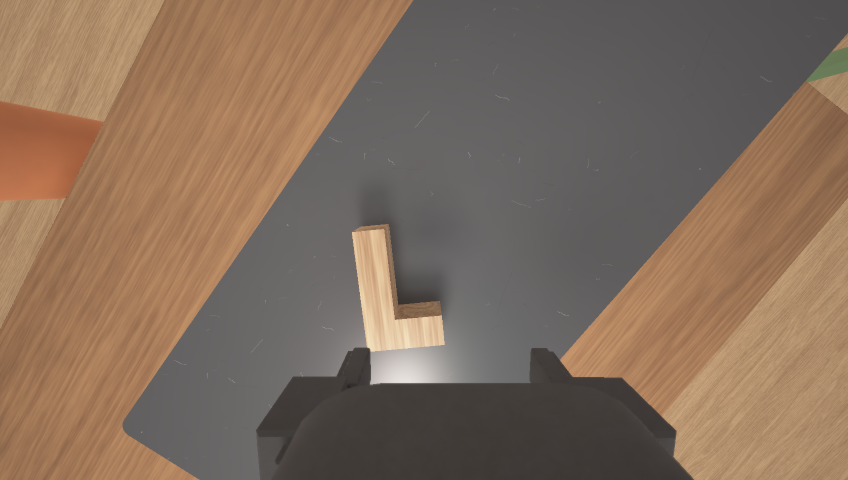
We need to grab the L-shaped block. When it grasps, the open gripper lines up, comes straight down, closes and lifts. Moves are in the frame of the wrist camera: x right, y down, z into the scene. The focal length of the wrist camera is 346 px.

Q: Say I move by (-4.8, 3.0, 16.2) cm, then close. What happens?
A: A finger hits the L-shaped block on the way in.
